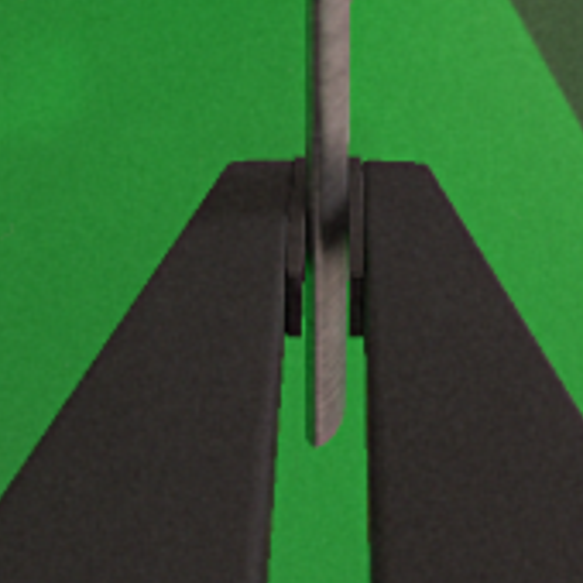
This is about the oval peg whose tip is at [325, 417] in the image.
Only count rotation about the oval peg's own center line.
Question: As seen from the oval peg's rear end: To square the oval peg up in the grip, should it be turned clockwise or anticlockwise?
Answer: anticlockwise
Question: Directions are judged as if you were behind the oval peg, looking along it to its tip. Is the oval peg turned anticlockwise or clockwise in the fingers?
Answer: clockwise
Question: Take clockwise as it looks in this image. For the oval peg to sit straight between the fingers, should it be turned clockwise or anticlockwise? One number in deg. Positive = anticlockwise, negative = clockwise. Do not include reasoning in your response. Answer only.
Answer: 15.2
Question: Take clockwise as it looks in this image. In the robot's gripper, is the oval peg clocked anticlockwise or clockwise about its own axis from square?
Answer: clockwise
